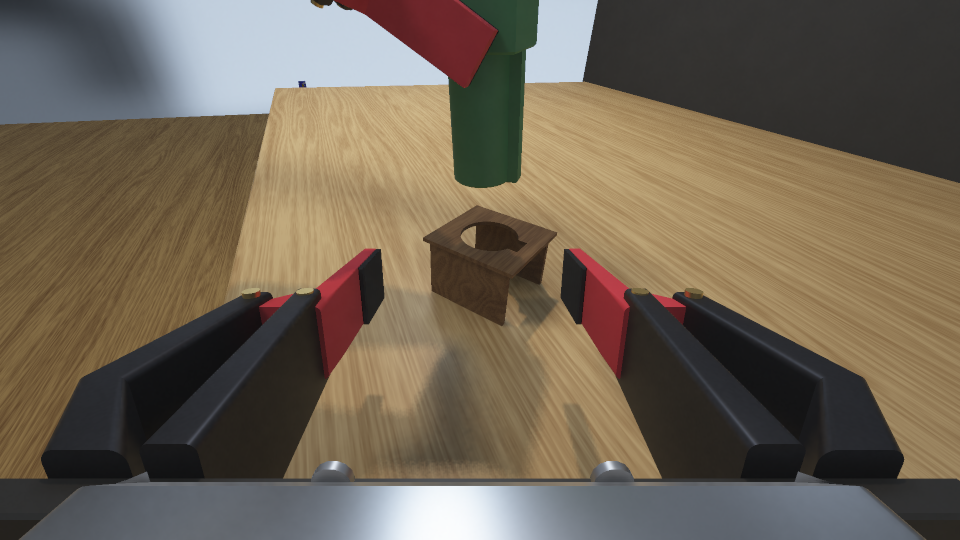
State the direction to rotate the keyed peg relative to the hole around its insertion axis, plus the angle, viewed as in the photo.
clockwise, 16°
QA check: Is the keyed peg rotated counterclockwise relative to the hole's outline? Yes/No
Yes
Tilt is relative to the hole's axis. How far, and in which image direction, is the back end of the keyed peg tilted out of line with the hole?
4° to the left
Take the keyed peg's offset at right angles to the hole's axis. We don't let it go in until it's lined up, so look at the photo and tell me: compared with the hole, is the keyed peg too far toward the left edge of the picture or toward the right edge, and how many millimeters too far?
Toward the left edge, 6.1 mm
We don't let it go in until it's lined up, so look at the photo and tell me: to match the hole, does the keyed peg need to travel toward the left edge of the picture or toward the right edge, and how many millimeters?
Toward the right edge, 6.1 mm
